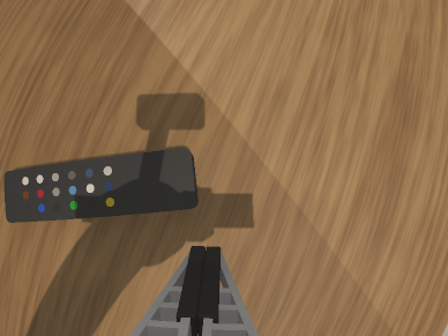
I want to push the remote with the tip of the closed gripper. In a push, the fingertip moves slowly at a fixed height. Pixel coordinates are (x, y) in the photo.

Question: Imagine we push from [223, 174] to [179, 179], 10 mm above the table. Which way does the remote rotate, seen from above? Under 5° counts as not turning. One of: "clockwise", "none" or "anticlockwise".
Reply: none
